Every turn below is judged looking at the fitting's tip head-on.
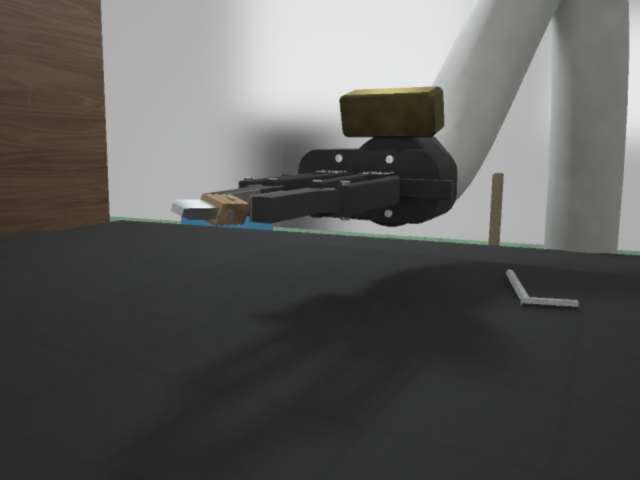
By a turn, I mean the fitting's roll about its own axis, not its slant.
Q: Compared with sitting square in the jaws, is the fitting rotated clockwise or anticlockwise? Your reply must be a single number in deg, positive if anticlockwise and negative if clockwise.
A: -18.2
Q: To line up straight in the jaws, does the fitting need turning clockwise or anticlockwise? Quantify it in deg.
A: 18.2° anticlockwise
